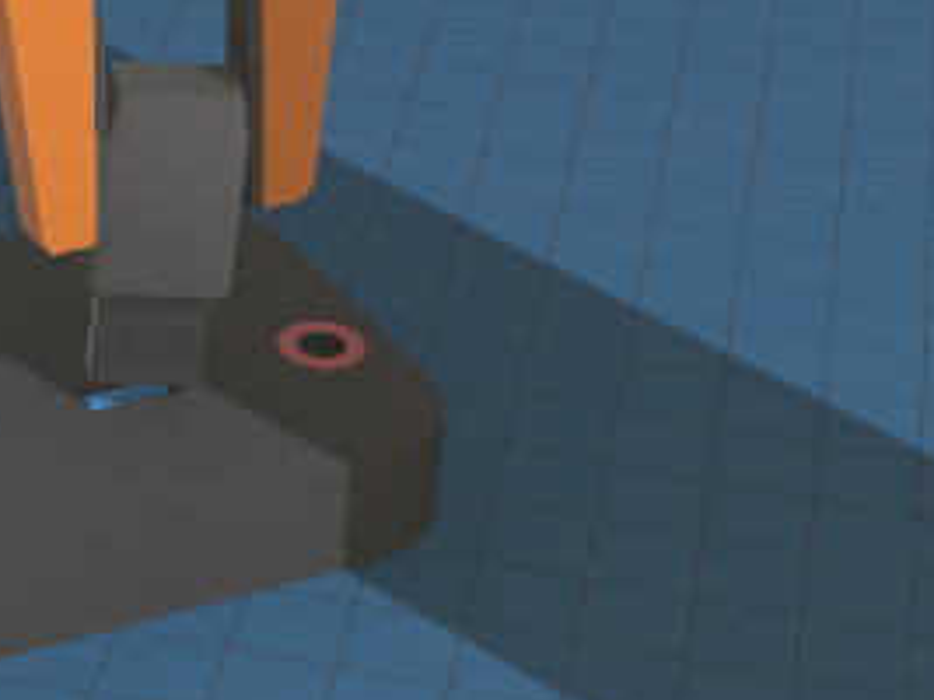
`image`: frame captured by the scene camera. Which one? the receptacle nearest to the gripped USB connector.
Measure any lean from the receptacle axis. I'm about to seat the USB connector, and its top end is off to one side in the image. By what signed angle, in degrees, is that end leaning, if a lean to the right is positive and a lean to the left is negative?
3°
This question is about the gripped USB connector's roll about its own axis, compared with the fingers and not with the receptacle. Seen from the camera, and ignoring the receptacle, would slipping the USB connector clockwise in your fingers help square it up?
No
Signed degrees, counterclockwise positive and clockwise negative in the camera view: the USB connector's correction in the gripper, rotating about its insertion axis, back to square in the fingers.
21°
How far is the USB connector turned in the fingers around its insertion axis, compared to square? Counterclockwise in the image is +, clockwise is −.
-21°
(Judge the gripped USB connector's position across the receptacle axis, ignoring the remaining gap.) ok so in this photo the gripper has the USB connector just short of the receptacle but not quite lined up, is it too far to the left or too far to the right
too far to the right
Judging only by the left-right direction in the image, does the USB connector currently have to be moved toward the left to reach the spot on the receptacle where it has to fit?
Yes
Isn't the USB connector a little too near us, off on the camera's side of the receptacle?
Yes
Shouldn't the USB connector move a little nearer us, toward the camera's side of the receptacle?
No
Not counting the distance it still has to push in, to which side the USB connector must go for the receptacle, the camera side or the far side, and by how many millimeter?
To the far side, 1.5 mm.
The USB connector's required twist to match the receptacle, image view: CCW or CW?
CCW
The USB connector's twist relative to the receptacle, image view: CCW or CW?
CW
